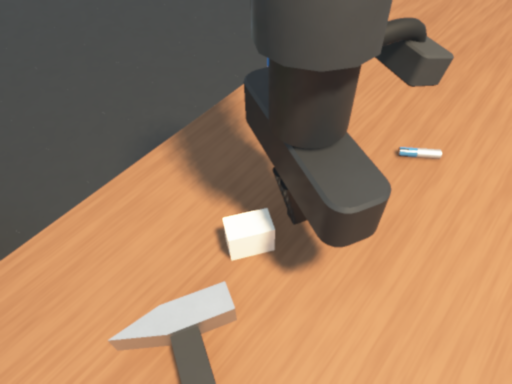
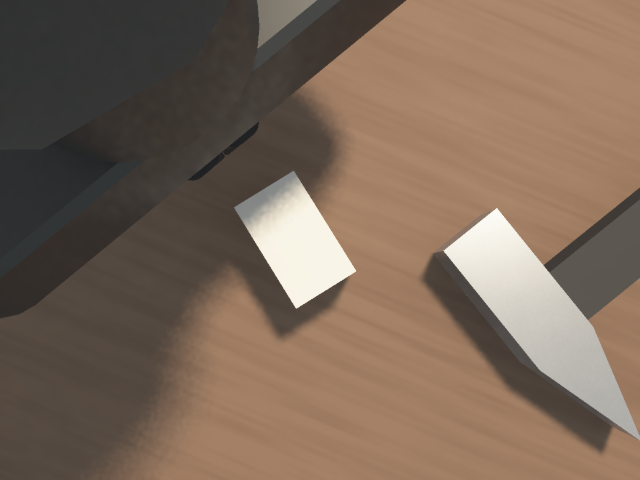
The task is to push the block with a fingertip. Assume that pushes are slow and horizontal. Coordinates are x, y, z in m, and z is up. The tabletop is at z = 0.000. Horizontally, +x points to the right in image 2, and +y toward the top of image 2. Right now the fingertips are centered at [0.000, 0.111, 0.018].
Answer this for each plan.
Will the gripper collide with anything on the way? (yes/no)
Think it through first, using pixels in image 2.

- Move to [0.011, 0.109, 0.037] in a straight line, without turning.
Path of the gripper's tip: [211, 139] to [235, 135]
Height above the table: 0.018 m to 0.037 m
Nothing is in the way.
Answer: no
